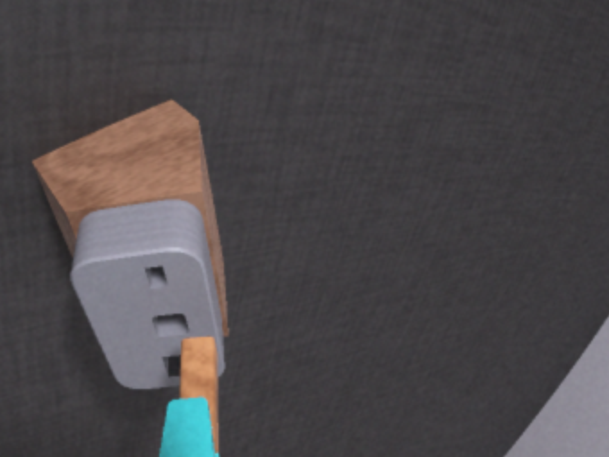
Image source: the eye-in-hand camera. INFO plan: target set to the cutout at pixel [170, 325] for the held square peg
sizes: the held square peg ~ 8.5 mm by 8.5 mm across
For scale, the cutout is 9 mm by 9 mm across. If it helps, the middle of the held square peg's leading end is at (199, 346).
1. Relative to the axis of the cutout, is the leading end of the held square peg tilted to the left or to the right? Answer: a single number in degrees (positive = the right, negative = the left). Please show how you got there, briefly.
Leading end at (199, 346)
10 mm back along its center line: (199, 378)
If it were straight, that would be at (200, 377)
The difference has a component of 1.1 px to the left
At about 4.01 px/mm, that's 1.1 / 4.01 = 0.3 mm
Its tail end leans asin(0.3 / 10) = 2° that way, so its leading end points to the right
=> 2
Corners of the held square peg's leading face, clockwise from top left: (182, 338), (212, 336), (215, 353), (187, 355)
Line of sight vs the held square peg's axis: 54°
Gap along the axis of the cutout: 7.5 mm
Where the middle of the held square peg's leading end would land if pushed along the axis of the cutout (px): (198, 323)
